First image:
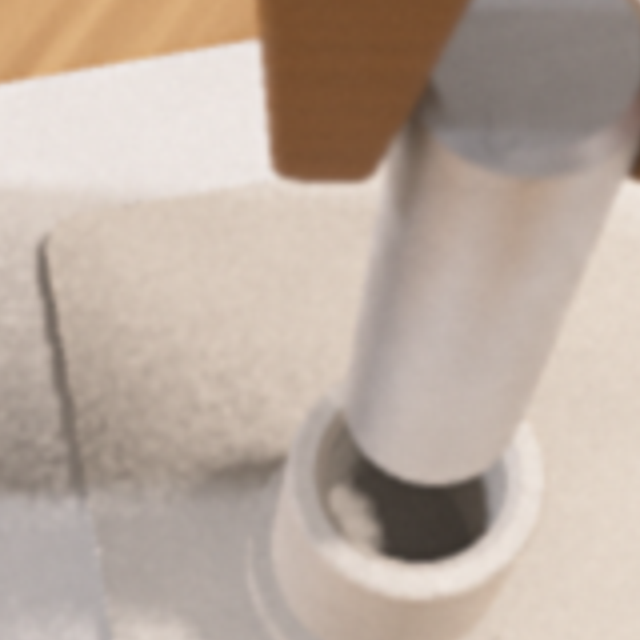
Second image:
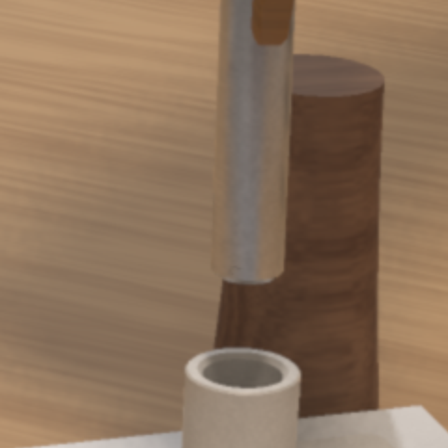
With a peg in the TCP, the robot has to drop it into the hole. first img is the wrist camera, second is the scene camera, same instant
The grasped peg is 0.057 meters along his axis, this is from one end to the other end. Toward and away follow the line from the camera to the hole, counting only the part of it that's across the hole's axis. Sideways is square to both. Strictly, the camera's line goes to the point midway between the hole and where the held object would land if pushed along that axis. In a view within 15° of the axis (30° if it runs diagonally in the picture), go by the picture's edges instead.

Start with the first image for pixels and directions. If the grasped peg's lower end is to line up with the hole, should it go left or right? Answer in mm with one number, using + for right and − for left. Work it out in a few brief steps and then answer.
Tip at (431, 403), hole at (417, 474)
Gap along the axis ≈ 18.0 mm
Pushed straight in, it lands at (405, 474)
Its miss has a component of 11.5 px left
Scale that way ≈ 12.82 px/mm
Offset = 11.5 / 12.82 = 0.9 mm
So: 0.9
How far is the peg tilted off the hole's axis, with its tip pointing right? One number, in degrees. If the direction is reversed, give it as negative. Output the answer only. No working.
1
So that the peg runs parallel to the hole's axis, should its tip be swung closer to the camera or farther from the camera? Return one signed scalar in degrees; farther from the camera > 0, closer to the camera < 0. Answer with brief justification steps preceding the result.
Tip at (431, 403)
50 mm back along its center line: (518, 113)
If it were straight, that would be at (545, 105)
The difference has a component of 15.8 px closer to the camera
At about 17.46 px/mm, that's 15.8 / 17.46 = 0.9 mm
Its top leans asin(0.9 / 50) = 1° that way, so its tip points farther from the camera
So: -1
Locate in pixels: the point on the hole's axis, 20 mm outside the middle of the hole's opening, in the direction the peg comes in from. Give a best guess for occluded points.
(449, 394)
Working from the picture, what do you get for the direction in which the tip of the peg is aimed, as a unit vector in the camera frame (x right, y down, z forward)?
[0.14, 0.27, 0.95]
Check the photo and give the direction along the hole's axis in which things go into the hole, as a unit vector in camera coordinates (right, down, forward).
[0.12, 0.27, 0.95]
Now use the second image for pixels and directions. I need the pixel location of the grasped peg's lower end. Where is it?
(247, 273)
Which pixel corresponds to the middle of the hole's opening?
(243, 369)
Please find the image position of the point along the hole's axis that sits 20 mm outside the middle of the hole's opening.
(248, 265)
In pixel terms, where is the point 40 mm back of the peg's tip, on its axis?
(255, 53)
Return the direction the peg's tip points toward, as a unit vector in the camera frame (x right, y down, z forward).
[-0.07, 0.93, 0.35]
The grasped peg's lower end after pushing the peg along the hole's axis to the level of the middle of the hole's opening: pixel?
(241, 367)
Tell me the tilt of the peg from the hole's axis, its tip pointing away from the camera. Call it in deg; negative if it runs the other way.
-1
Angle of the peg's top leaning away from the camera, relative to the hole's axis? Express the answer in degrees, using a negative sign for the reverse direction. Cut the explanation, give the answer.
1
